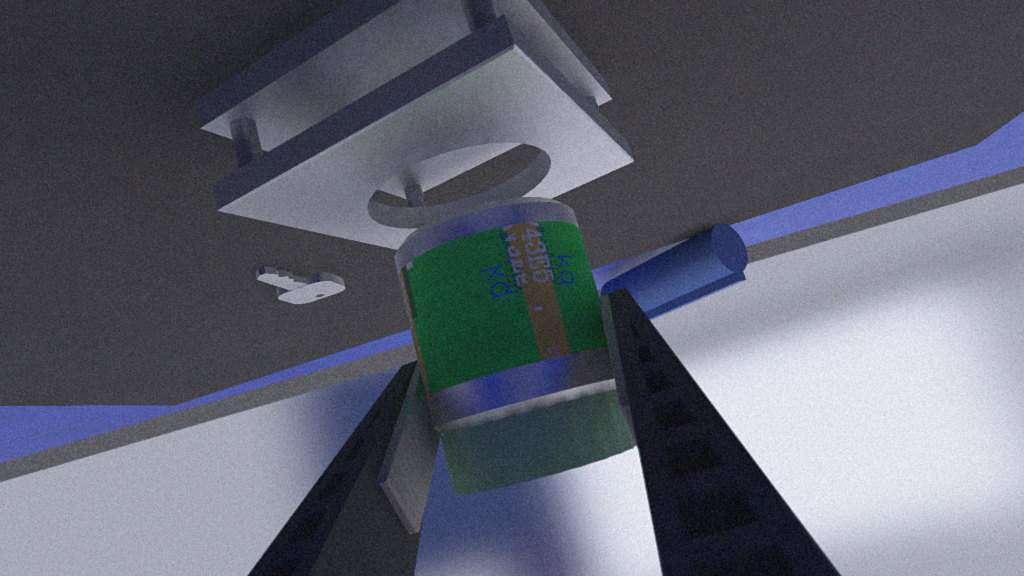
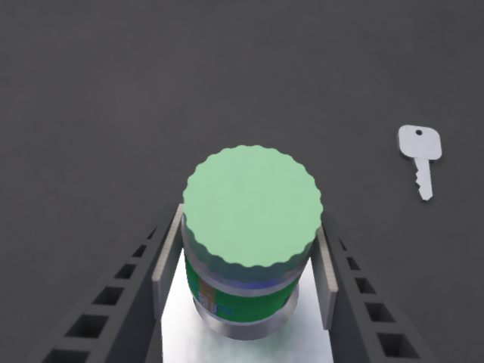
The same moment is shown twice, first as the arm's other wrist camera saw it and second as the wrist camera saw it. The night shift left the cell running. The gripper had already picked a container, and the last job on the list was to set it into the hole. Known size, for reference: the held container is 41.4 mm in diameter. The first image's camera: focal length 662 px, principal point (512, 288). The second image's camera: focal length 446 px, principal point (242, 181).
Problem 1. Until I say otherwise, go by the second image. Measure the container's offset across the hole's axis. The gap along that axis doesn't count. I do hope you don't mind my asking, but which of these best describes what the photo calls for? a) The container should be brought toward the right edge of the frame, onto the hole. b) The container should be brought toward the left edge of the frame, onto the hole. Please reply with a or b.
a

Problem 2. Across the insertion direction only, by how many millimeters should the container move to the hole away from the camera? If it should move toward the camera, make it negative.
-1 mm

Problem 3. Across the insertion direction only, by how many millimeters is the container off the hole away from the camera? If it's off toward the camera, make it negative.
+1 mm

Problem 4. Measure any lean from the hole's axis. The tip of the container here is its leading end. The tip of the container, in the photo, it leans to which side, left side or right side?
left
